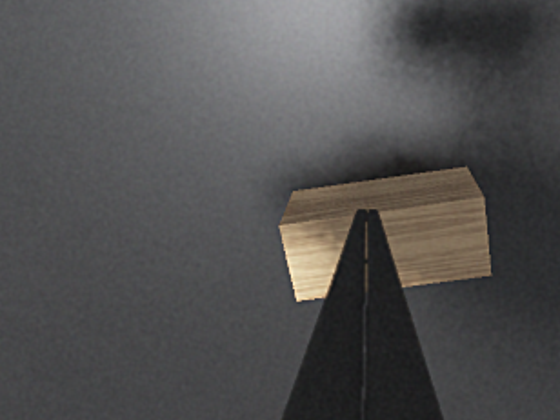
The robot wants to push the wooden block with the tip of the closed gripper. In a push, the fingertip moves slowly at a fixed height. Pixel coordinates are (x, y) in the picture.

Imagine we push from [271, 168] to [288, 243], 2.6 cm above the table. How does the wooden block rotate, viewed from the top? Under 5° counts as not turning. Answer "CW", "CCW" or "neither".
CCW
